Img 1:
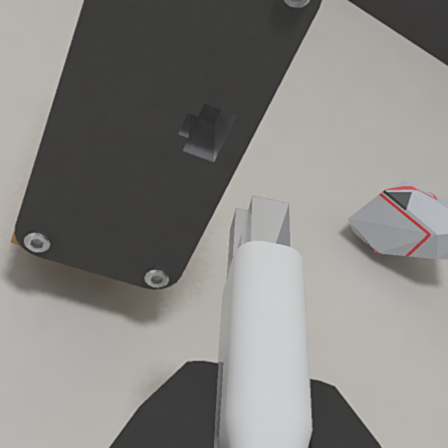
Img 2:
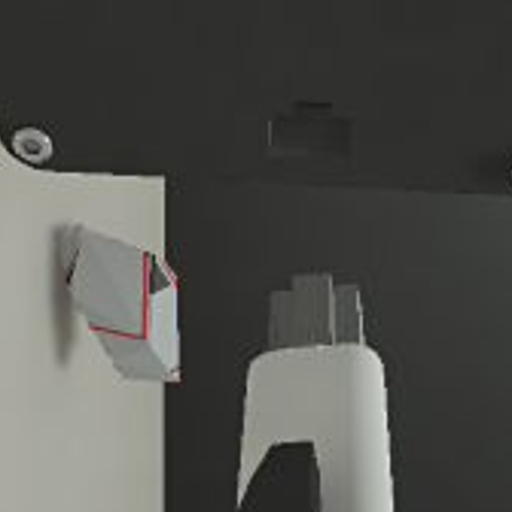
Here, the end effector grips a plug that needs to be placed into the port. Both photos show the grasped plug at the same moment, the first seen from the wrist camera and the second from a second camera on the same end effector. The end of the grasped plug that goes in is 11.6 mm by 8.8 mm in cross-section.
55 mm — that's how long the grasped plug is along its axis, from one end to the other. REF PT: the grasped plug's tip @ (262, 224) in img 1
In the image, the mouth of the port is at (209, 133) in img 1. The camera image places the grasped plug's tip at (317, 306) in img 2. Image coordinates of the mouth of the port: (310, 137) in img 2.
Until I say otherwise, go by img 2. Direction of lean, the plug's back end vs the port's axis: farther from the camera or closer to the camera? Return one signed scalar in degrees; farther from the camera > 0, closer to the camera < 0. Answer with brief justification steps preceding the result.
If it were straight, the plug would be seen about 40° from end-on
It's seen about 37° from end-on
Its back end leans 40 - 37 = 3° closer to the camera, so its tip points farther from the camera
So: -3
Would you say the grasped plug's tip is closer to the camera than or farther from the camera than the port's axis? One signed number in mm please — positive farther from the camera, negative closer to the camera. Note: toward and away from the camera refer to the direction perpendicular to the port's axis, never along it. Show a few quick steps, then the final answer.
Img 2: tip at (317, 306), port at (310, 137)
Img 1: tip at (262, 224), port at (209, 133)
Let g be the gap along the axis, d the offset away from img 2's camera, and s the offset to the right in img 2
s ≈ 1.3 mm
In img 2 it looks 22.2 mm out along the axis: 0.51 g + 0.86 d - 0.01 s = 22.2
In img 1 it looks 10.1 mm across the axis (right is positive): 0.95 d + 0.31 s = 10.1
Solving: g = 26.3 mm, d = 10.2 mm
So: 10.2
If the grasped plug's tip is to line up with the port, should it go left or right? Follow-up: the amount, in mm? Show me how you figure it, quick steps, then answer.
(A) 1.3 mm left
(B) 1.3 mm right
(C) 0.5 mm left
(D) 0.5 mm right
Tip at (317, 306), port at (310, 137)
Gap along the axis ≈ 26.3 mm
Pushed straight in, it lands at (318, 195)
Its miss has a component of 8.5 px right
Scale that way ≈ 6.69 px/mm
Offset = 8.5 / 6.69 = 1.3 mm
So: A
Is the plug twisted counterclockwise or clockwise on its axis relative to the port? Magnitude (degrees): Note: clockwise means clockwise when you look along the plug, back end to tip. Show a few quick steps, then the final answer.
Across its tip, its midline runs from (274, 310) to (360, 301)
Matched to the port, that would run from (274, 304) to (360, 308)
So it's rolled about 11° counterclockwise
So: counterclockwise, 11 degrees
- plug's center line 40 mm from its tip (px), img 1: (260, 396)
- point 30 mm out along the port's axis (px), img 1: (206, 226)
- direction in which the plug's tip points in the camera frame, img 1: [-0.01, -0.67, 0.74]
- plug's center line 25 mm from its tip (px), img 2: (316, 436)
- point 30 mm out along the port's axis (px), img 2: (308, 262)
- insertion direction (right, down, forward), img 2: [0.00, -0.70, 0.71]
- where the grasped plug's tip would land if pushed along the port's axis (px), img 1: (258, 144)
